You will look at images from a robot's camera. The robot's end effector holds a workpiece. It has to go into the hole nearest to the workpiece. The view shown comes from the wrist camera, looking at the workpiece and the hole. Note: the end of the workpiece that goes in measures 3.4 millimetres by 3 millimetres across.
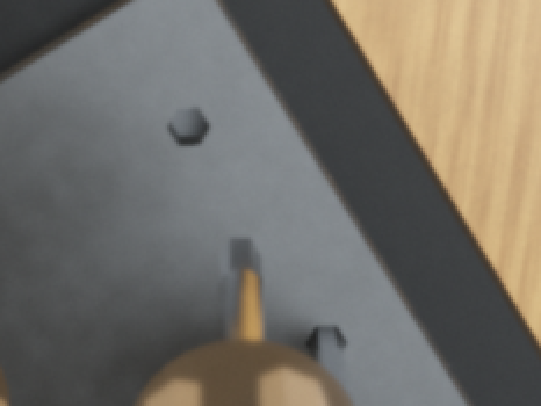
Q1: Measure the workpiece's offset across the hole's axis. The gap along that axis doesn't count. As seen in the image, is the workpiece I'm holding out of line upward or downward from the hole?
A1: downward

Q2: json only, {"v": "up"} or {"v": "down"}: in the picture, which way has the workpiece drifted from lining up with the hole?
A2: {"v": "down"}

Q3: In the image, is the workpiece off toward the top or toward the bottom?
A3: Bottom

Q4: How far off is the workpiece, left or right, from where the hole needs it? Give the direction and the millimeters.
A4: 4.8 mm right

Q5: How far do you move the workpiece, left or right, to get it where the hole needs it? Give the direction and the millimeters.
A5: 4.8 mm left
